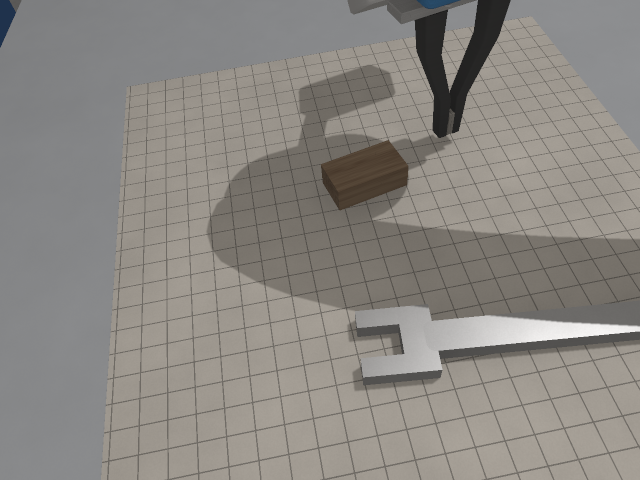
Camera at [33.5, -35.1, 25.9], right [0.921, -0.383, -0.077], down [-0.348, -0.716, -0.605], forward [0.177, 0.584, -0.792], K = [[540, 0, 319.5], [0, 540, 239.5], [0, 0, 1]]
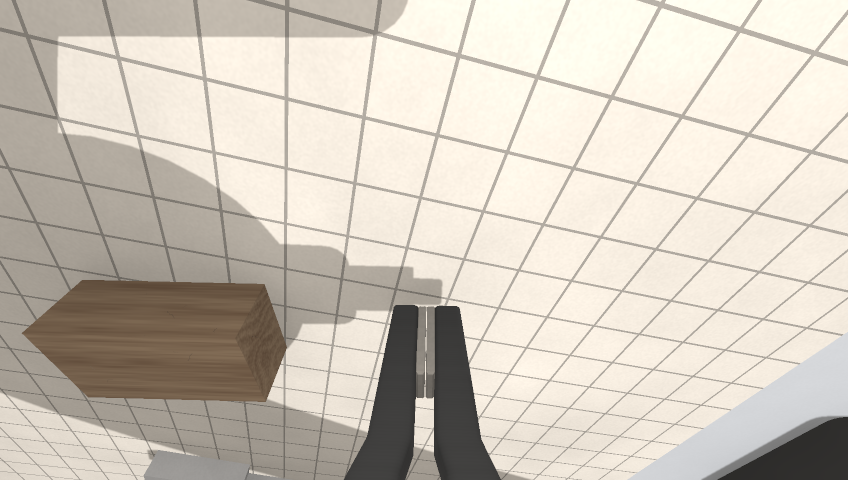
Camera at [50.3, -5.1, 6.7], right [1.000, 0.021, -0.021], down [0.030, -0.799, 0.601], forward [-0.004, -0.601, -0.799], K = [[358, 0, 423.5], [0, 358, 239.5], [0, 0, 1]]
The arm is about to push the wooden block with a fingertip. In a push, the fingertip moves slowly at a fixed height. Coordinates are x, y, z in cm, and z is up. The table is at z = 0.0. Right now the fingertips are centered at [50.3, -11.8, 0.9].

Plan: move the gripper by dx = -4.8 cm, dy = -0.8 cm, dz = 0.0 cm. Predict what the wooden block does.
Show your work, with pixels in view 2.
The push goes from [426, 319] to [240, 335].
In view 2, it goes mostly left.
The center of mass is at [174, 341].
The push's line passes through the center of mass.
Pushing left, through the center of mass, slides it with almost no turn.
Answer: It slides along with almost no turn.
